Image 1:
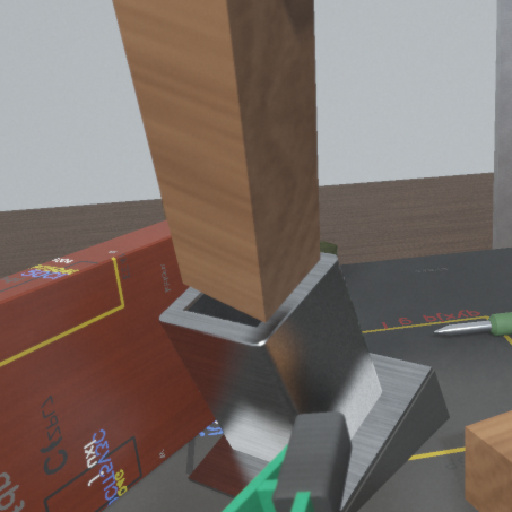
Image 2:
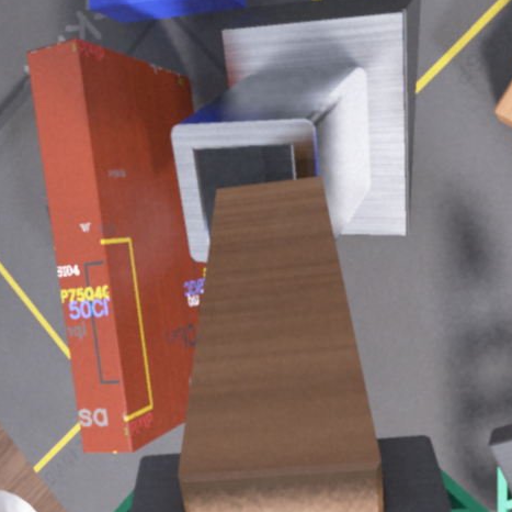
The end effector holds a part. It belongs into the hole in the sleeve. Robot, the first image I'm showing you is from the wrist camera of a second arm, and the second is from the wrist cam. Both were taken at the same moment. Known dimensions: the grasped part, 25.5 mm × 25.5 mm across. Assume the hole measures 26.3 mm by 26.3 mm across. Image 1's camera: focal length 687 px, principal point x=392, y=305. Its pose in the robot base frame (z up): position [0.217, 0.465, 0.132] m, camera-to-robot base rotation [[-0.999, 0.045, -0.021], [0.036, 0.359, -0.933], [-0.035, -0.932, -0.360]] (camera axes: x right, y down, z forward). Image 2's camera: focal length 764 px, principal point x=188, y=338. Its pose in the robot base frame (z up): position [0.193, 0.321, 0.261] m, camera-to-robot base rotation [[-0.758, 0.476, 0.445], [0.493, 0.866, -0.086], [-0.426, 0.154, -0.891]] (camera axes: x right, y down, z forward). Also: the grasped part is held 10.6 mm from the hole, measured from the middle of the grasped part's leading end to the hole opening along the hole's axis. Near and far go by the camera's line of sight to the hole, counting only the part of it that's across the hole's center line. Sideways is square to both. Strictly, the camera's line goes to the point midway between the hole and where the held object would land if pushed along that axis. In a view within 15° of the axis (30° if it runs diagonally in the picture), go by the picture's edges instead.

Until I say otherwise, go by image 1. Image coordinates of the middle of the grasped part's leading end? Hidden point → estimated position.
x=253, y=273

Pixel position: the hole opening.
x=248, y=287

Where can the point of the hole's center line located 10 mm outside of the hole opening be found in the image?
x=235, y=259

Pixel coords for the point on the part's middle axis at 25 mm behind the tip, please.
x=243, y=200

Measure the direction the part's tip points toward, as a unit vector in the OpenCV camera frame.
[-0.06, 0.65, 0.76]

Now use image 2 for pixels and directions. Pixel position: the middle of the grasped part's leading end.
x=273, y=230

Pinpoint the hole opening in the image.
x=247, y=197

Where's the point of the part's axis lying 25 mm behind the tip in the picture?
x=275, y=274

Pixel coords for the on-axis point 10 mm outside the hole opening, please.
x=233, y=210

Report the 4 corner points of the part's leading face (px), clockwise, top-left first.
x=220, y=190, x=318, y=178, x=325, y=267, x=232, y=277

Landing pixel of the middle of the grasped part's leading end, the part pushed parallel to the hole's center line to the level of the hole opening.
x=286, y=214

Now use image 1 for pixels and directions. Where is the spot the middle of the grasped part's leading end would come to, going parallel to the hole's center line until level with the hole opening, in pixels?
x=266, y=303

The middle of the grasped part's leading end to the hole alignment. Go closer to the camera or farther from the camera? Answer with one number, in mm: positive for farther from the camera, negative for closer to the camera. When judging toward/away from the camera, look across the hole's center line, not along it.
11.2

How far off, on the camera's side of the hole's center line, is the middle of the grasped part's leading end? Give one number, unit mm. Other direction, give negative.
11.2

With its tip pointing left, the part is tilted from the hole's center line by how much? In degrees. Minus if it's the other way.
11

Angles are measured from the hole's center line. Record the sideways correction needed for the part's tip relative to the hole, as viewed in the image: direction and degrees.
Right, 11°

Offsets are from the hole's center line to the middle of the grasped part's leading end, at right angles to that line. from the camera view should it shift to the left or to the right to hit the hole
to the left

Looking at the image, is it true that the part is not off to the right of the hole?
No

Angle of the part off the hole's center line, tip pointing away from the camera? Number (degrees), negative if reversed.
16

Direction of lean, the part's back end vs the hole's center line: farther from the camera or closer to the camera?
closer

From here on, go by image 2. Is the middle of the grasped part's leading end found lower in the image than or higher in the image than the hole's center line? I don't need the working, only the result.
lower

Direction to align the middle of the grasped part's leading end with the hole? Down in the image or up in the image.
up

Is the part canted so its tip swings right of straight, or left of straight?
Left

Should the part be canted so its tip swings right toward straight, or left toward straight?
Right
